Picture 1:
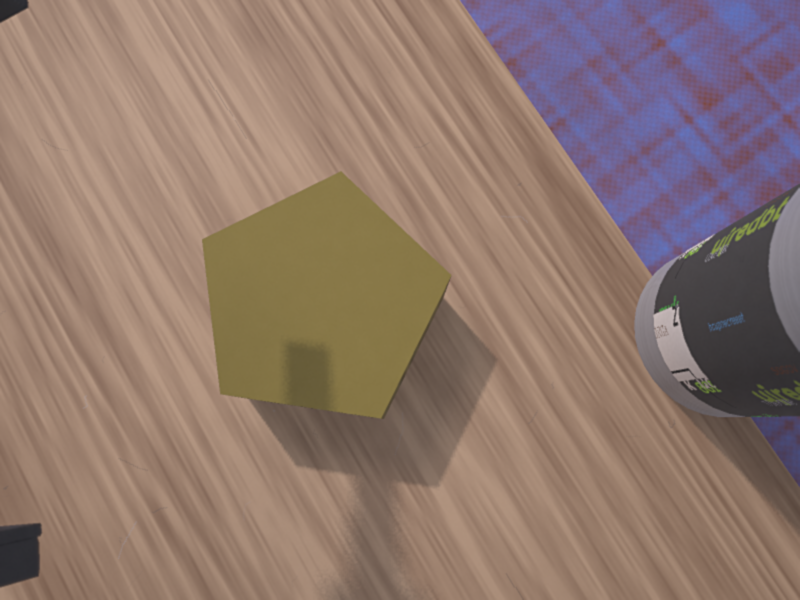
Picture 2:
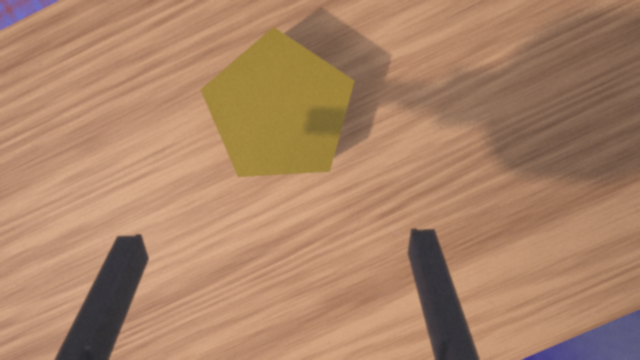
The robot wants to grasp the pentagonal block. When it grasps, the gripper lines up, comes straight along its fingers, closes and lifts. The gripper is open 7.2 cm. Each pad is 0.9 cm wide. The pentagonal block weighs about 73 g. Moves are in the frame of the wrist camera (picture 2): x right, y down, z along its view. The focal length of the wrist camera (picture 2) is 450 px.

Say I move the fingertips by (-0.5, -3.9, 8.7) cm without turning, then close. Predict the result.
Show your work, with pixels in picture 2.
Open fingertips: (206, 133) and (360, 131)
Their height above the table: 1.0 cm
Way in: clear.
The fingers overlap it by 2.5 cm from their tips.
Width at the pads: 5.2 cm
Once gripped, the pads press on it about 20° from head-on.
Weight: about 73 g
Center of mass: (281, 109)
The pads can hold that.
Answer: It's held firmly, and lifts cleanly.
